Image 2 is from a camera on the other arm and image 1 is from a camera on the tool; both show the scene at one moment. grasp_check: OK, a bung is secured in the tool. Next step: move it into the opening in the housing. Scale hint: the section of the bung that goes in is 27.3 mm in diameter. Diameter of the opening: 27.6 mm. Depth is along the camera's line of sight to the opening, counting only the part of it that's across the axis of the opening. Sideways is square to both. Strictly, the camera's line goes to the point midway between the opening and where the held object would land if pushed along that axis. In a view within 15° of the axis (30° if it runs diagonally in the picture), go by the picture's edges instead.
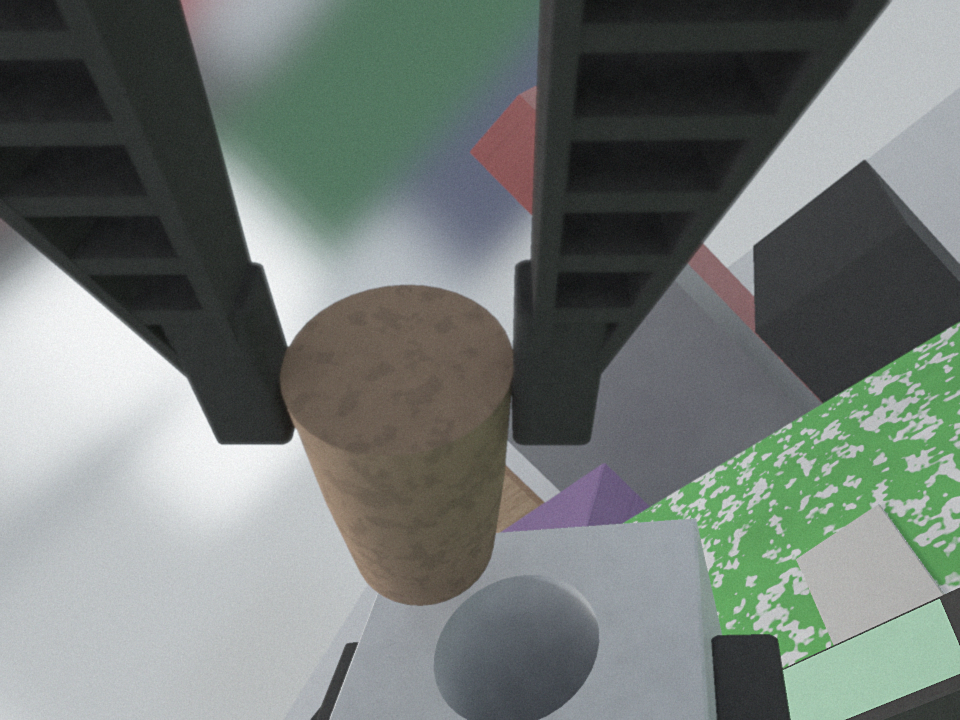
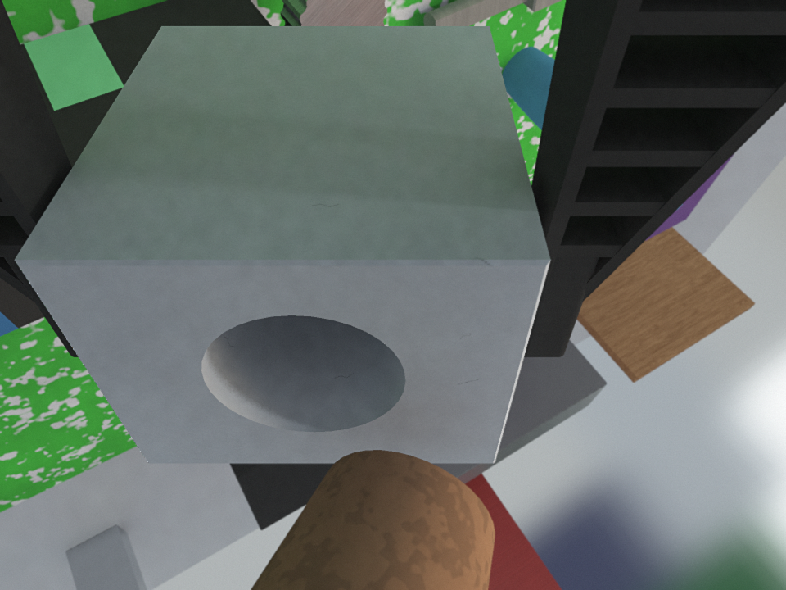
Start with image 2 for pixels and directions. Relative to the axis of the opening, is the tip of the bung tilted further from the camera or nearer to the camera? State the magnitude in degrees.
Further, 11°
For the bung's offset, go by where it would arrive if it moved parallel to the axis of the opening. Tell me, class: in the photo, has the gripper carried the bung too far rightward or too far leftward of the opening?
It has carried it too far rightward.
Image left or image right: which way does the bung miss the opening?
Image right
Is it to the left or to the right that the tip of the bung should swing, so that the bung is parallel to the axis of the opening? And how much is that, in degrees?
Left, 20°
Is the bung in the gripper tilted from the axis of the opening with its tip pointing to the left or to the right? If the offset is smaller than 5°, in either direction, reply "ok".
Right
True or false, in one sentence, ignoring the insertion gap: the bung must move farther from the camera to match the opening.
False, it must not move farther from the camera.
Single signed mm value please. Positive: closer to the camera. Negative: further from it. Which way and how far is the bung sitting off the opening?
-9.9
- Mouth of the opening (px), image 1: x=514, y=643
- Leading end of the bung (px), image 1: x=424, y=537
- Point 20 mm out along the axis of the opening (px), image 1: x=475, y=559
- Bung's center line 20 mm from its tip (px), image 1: x=414, y=470
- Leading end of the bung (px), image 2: x=406, y=513
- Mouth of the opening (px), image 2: x=304, y=381
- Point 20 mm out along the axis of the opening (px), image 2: x=287, y=528
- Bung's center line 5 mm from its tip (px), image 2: x=394, y=546
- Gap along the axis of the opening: 13.9 mm
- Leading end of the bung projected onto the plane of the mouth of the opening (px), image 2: x=405, y=422
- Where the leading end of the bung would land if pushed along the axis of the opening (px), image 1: x=450, y=591
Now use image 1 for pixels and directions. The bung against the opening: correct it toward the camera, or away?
toward the camera
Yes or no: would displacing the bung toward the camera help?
Yes
